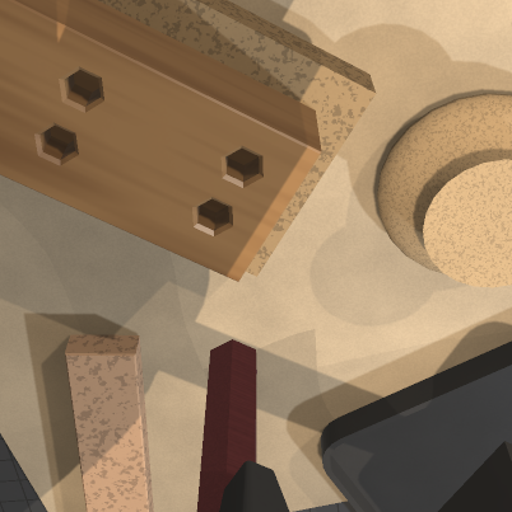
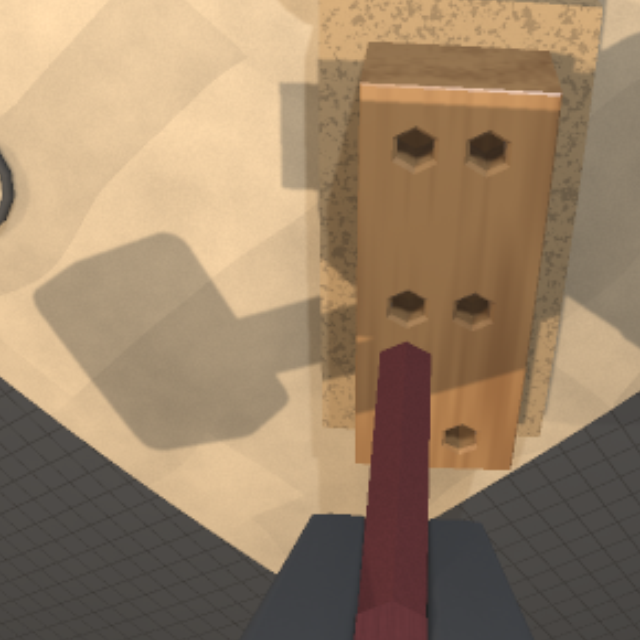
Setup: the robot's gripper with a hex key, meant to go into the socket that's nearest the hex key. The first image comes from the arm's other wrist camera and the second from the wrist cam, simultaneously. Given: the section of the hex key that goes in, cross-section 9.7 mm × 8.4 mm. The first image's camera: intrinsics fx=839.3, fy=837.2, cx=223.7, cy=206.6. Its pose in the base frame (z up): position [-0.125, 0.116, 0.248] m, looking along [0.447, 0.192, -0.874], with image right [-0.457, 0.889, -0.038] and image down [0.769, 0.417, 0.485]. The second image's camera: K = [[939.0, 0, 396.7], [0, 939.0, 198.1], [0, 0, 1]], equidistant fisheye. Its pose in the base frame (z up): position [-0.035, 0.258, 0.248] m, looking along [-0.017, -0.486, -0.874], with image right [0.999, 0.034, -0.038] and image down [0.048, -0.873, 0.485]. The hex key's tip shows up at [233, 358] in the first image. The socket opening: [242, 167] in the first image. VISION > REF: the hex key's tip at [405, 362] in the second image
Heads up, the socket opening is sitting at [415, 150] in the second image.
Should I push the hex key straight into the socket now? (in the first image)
Yes. It's lined up and straight, so slide it straight in.

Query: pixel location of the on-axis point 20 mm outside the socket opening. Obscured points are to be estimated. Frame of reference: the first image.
[240, 202]

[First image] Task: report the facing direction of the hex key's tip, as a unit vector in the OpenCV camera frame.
[0.04, -0.48, 0.87]

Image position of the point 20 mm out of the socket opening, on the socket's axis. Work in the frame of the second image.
[413, 190]

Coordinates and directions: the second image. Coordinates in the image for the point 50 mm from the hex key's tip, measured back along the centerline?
[392, 605]

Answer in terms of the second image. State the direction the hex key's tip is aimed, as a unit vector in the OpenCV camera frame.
[0.04, -0.49, 0.87]

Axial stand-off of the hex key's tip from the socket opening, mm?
80 mm

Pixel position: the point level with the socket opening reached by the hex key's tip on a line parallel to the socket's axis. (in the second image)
[415, 150]

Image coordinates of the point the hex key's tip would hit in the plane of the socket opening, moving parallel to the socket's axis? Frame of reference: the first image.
[242, 167]

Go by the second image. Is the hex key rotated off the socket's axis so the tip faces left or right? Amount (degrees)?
0°
